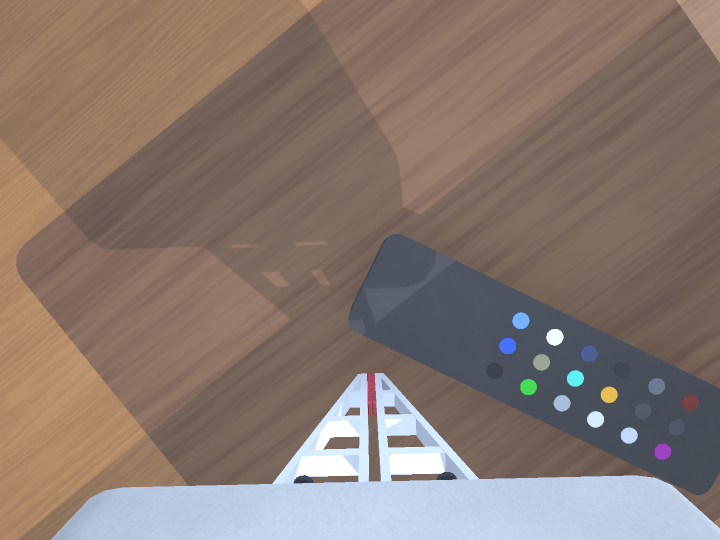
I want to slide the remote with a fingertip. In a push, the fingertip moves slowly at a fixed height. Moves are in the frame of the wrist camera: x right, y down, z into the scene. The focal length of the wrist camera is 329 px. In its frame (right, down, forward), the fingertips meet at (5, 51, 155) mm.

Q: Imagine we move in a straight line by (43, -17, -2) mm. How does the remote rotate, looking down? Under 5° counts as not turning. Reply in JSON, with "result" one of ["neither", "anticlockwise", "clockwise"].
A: {"result": "clockwise"}
